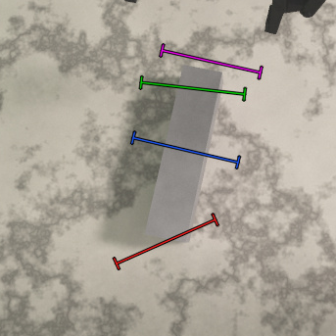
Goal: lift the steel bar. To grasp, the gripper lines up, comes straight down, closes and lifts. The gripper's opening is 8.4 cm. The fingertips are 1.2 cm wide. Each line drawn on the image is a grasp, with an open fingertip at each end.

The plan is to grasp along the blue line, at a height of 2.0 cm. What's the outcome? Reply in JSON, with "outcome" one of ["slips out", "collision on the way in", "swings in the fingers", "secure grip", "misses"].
{"outcome": "secure grip"}
